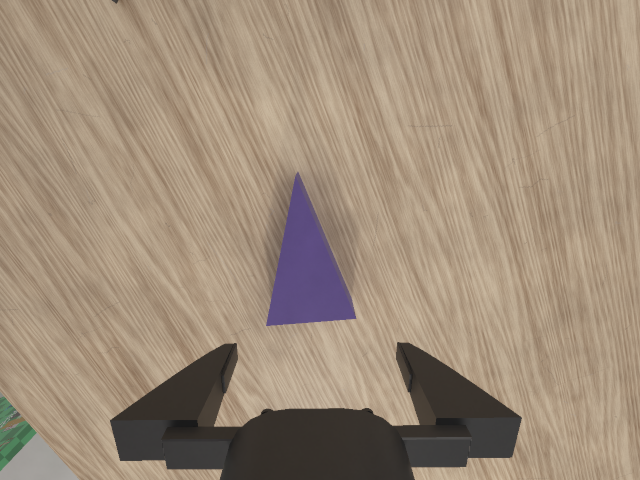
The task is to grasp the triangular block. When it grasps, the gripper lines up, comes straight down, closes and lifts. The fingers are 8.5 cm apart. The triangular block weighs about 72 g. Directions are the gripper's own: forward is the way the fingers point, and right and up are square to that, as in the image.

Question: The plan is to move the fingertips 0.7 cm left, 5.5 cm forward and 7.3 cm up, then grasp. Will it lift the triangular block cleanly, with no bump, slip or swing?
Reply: Yes.

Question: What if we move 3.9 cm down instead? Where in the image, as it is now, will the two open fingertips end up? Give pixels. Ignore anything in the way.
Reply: (242, 408) and (391, 407)

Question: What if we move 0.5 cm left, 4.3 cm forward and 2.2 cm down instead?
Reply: (247, 337) and (371, 337)
